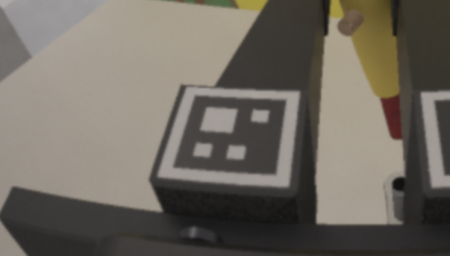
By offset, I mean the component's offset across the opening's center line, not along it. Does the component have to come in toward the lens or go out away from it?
out
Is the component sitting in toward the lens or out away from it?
in
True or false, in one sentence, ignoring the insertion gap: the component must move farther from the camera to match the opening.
True, it must move farther from the camera.
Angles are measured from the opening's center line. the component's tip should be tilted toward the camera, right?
no
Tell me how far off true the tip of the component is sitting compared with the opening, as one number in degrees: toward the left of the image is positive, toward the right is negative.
-7.7°
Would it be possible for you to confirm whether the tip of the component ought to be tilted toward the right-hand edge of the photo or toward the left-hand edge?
It ought to be tilted toward the left-hand edge.
